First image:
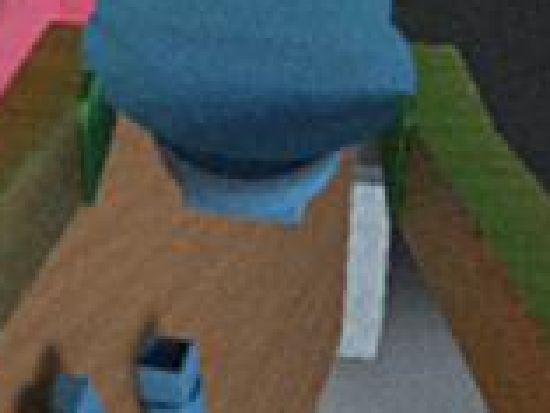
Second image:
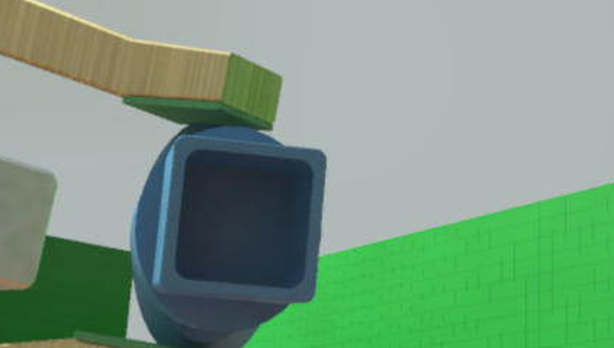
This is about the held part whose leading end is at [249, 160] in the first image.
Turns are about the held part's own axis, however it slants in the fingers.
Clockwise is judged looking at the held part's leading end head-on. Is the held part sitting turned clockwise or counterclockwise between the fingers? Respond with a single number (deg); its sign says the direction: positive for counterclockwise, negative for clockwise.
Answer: 5

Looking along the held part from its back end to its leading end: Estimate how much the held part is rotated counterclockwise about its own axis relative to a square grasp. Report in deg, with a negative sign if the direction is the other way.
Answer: -5
